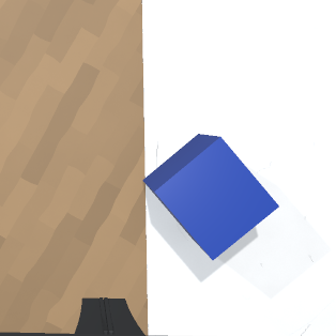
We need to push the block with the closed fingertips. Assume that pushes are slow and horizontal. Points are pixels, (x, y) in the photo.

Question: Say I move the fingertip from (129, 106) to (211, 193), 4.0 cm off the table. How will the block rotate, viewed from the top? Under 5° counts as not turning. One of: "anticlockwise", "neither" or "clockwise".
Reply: neither
